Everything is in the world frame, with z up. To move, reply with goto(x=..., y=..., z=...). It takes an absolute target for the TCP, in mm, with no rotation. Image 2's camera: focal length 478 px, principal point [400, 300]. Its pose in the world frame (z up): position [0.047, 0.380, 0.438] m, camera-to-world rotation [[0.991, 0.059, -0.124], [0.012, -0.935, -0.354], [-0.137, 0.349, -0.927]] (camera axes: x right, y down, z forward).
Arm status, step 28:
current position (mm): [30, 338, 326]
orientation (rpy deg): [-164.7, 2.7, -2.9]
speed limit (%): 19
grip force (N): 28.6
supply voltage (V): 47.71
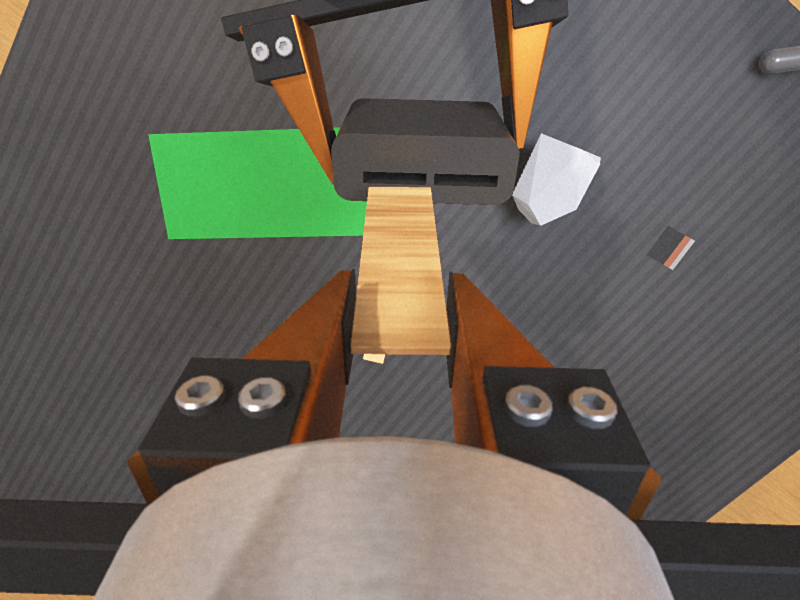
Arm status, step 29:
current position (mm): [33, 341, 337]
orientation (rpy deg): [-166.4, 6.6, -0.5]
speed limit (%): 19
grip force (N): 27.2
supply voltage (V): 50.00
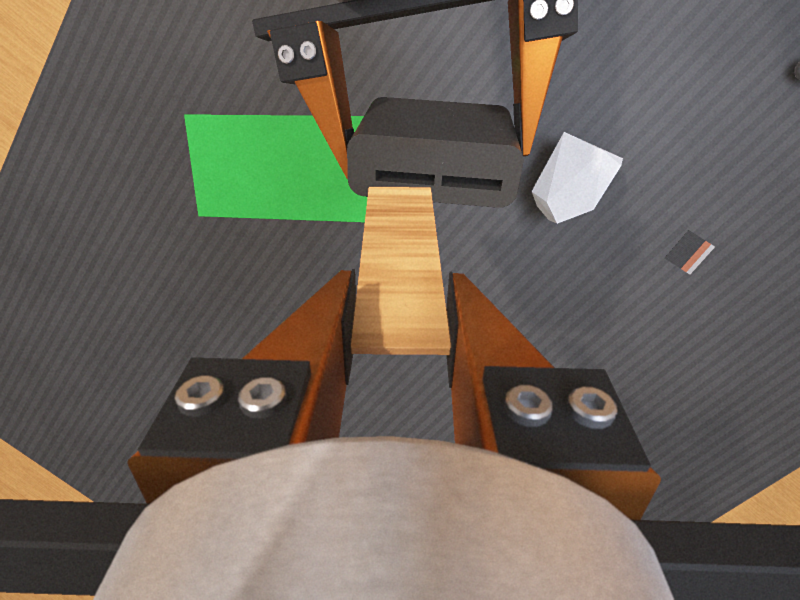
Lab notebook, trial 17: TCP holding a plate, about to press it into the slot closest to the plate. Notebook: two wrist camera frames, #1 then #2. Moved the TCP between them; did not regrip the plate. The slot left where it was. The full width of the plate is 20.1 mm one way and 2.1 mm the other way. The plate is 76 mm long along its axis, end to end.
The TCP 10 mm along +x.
goto(x=43, y=341, z=337)

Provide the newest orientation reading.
[-166.4, 6.6, -0.5]
